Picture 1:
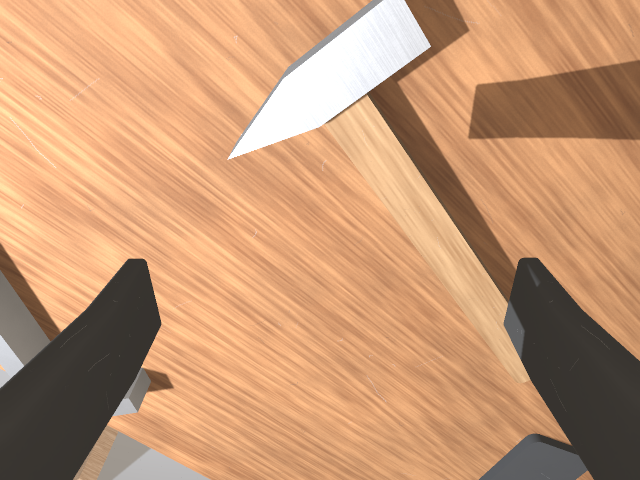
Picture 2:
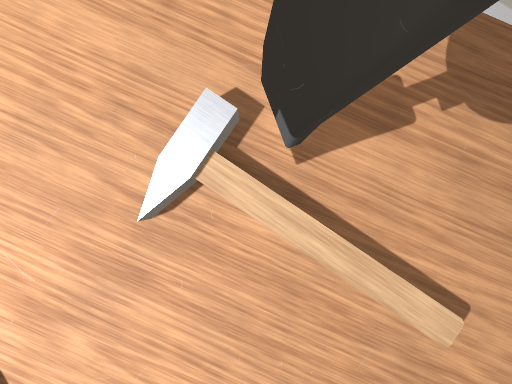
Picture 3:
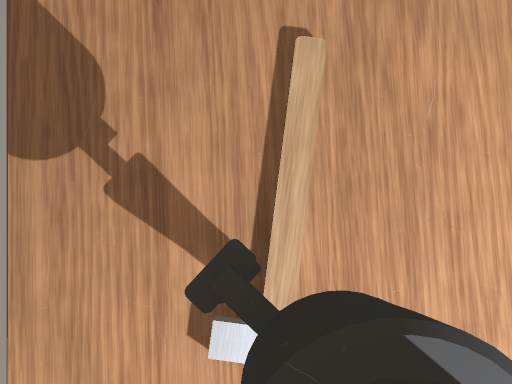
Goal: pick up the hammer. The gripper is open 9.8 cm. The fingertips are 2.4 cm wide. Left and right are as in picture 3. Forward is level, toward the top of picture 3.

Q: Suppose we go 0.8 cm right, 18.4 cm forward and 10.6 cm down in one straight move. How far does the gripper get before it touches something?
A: All the way
